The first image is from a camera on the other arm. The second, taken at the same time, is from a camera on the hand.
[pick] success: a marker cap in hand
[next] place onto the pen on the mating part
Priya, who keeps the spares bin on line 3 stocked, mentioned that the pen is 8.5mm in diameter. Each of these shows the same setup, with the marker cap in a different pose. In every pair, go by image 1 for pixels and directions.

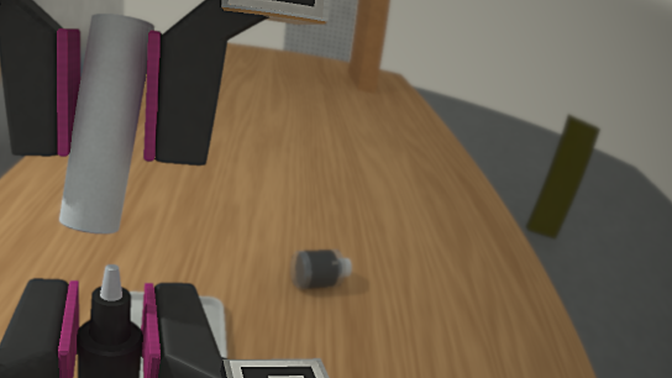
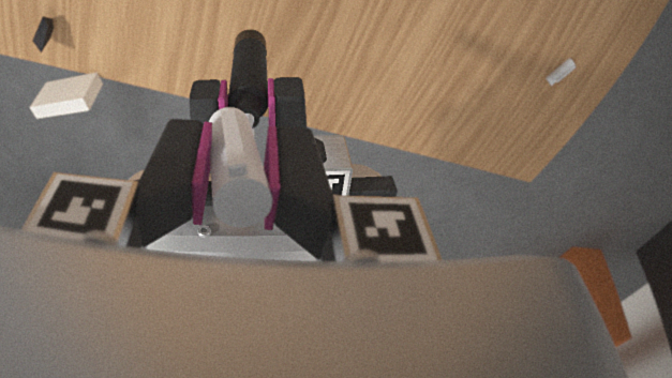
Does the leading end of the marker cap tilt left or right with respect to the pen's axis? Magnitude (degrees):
8 degrees left
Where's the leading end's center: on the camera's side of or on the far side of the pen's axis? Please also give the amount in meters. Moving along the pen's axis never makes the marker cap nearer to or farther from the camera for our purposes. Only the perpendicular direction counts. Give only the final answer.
0.0055 m to the far side
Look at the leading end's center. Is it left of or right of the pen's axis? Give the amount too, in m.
0.0044 m left
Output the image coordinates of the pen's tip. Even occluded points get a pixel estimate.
(112, 267)
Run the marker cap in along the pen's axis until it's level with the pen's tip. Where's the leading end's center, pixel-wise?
(88, 253)

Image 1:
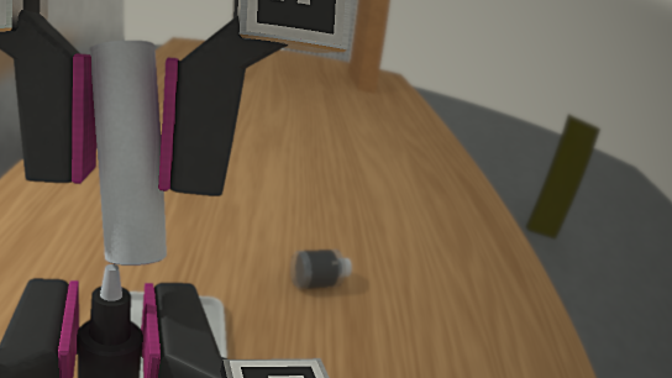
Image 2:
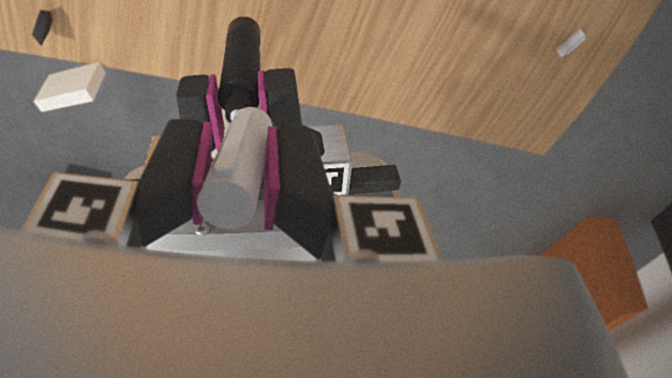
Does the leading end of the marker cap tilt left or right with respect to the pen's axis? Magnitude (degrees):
6 degrees right
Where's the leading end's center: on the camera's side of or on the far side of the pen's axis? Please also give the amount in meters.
0.0014 m to the far side
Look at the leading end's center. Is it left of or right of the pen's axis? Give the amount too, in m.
0.0043 m right
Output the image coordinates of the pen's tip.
(112, 267)
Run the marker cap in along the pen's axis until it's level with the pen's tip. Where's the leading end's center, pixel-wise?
(135, 264)

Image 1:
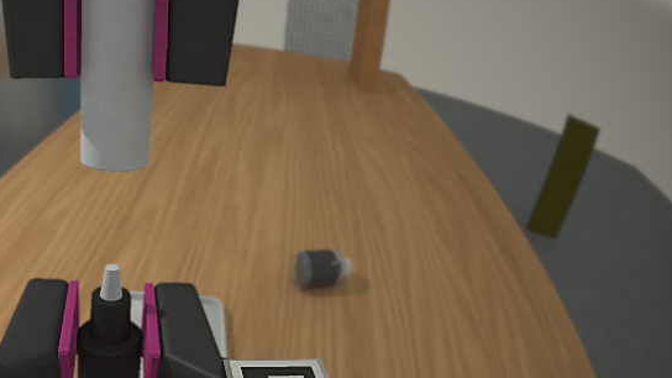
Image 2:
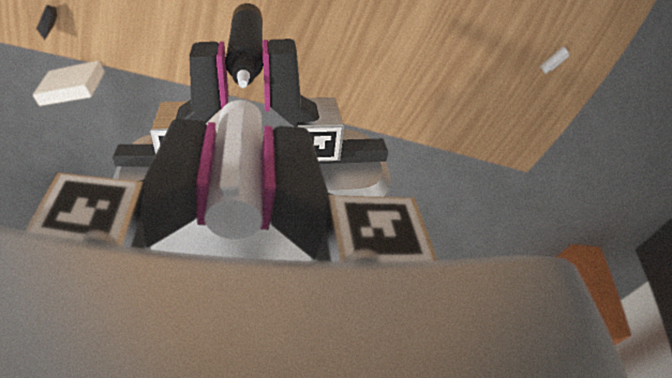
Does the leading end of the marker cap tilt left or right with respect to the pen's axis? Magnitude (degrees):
0 degrees
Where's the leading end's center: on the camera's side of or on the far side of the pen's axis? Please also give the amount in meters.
0.0000 m
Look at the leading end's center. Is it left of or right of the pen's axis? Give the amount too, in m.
0.0000 m
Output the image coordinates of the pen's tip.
(112, 267)
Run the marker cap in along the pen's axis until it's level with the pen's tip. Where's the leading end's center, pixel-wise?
(112, 267)

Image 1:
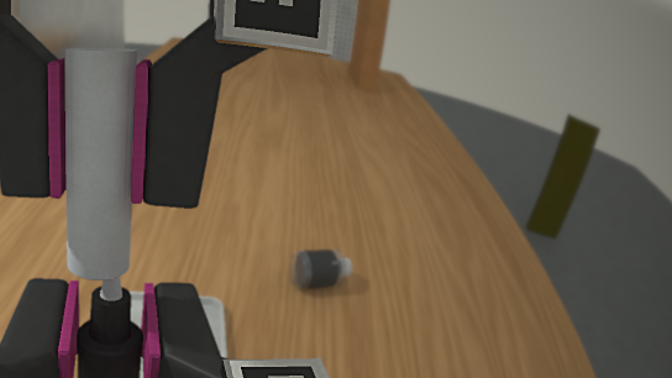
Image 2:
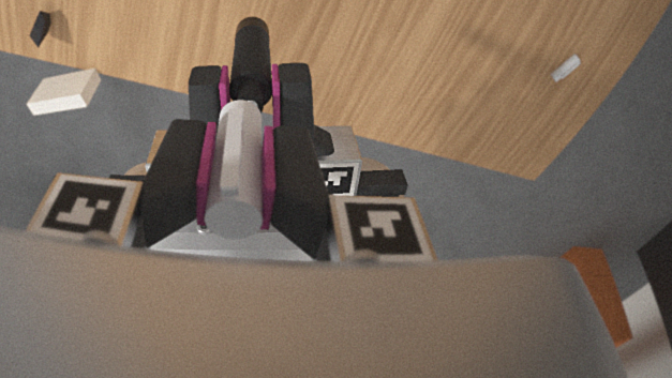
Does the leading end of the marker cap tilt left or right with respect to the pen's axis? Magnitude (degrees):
0 degrees
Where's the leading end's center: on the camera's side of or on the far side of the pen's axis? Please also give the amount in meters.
0.0003 m to the far side
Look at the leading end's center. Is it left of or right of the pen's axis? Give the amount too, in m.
0.0025 m left
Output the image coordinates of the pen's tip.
(112, 267)
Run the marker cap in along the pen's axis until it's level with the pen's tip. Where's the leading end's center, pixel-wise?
(98, 266)
